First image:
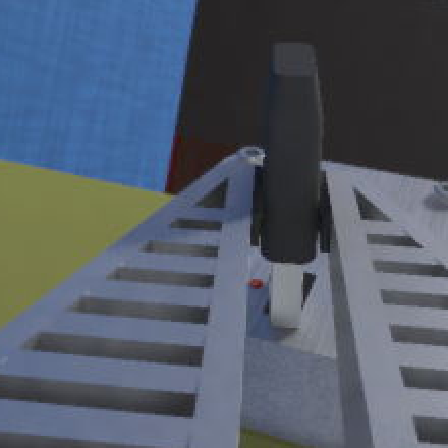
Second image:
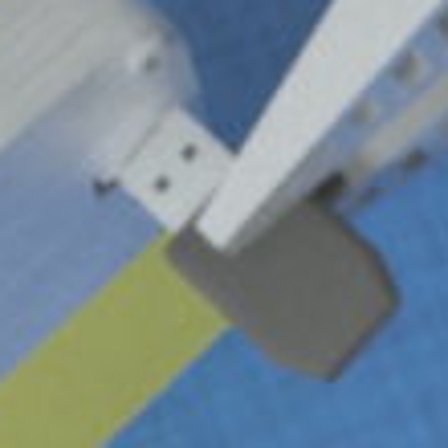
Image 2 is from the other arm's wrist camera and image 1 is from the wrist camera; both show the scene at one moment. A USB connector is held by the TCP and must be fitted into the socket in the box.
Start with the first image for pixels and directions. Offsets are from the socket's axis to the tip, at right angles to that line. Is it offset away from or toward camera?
Toward

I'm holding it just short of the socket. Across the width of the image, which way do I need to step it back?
To the right.

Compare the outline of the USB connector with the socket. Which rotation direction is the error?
Counterclockwise

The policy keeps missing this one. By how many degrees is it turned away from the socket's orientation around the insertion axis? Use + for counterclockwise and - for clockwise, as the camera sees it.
15.5°
